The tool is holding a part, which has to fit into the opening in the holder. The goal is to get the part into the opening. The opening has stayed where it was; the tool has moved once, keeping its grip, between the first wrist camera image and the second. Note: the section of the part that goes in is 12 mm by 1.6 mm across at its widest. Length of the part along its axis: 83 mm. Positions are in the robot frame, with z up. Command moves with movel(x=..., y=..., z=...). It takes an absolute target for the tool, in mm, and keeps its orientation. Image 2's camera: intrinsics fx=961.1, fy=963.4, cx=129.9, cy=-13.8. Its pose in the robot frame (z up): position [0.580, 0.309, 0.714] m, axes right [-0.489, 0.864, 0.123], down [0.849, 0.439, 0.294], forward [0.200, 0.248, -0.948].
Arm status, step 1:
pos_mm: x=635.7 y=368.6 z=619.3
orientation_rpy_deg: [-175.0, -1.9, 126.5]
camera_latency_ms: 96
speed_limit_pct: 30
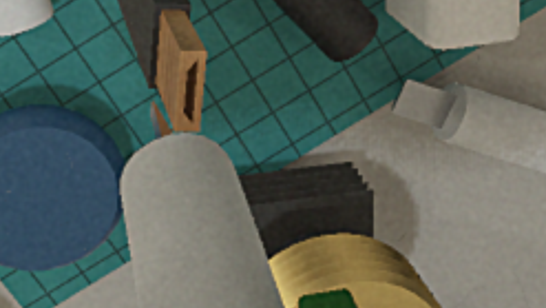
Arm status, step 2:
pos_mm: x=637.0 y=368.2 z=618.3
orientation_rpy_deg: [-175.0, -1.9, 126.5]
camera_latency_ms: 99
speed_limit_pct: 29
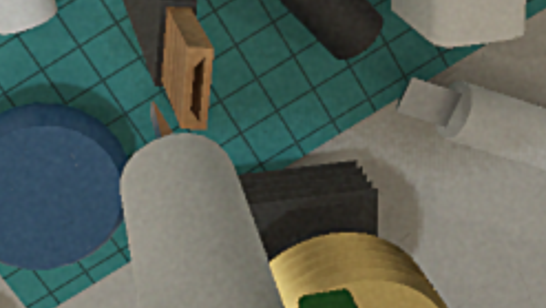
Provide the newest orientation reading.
[-175.0, -1.9, 126.5]

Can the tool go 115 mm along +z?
movel(x=637.0, y=368.2, z=733.3)
